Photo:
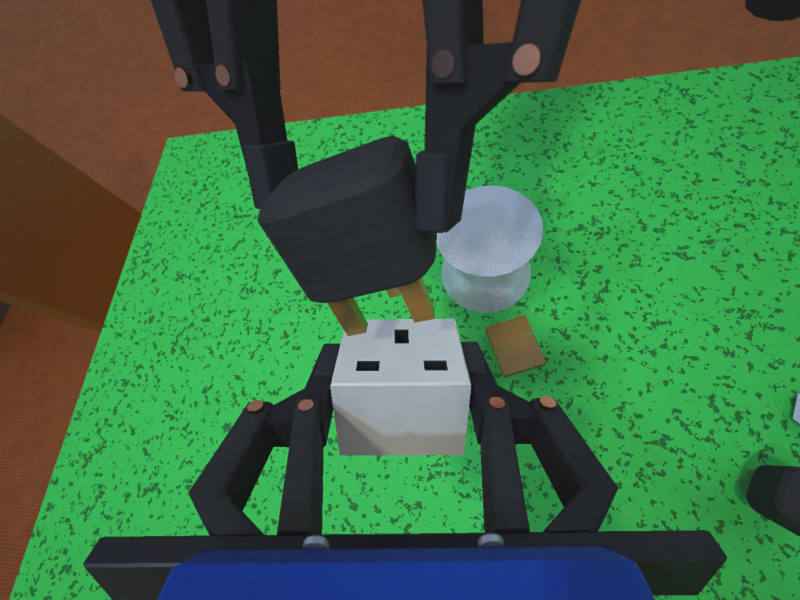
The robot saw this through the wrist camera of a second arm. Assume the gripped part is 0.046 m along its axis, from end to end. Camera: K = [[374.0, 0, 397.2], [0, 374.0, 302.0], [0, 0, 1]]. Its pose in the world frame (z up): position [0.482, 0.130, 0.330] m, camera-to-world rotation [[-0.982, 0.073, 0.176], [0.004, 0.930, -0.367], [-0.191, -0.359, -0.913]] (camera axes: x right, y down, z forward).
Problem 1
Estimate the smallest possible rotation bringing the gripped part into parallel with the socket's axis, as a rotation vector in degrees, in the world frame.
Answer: [11, -15, -11]
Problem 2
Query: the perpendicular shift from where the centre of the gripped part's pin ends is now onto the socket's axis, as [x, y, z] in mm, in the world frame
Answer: [-2.1, 0.0, -0.4]
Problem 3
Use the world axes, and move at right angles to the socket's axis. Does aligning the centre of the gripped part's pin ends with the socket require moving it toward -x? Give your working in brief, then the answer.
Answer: Move to the right ≈ 2.2 mm, along [-0.98, -0.01, -0.18]
Move further from the camera ≈ 0.0 mm, along [0.13, -0.77, -0.63]
x: 2.2 × -0.98 + 0.0 × 0.13 = -2.2 mm
So: yes
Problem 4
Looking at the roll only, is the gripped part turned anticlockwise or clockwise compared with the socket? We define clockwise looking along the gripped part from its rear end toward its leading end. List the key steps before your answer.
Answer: Across its leading end, its midline runs from (355, 312) to (436, 295)
Matched to the socket, that would run from (354, 316) to (436, 291)
So it's rolled about 8° clockwise
So: clockwise
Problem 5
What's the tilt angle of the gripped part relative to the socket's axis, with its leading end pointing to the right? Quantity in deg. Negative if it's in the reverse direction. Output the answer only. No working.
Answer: 20
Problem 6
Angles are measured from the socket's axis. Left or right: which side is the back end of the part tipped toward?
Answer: Left
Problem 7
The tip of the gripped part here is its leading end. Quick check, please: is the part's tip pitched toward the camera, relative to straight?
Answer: No
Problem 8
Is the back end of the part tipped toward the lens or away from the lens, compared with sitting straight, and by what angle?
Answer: Toward the lens, 9°
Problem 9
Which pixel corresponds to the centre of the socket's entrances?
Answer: (401, 348)
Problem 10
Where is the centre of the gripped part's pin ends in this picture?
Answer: (394, 304)
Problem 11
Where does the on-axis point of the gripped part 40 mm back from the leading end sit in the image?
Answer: (340, 192)
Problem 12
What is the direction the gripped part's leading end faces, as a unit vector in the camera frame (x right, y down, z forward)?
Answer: [0.35, 0.74, 0.58]
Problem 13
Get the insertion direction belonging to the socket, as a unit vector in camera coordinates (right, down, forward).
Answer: [0.02, 0.88, 0.48]
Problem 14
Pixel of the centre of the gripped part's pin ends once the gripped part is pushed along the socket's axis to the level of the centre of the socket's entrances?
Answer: (395, 348)
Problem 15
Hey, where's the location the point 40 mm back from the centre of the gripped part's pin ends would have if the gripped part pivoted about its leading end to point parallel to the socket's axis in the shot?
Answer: (391, 176)
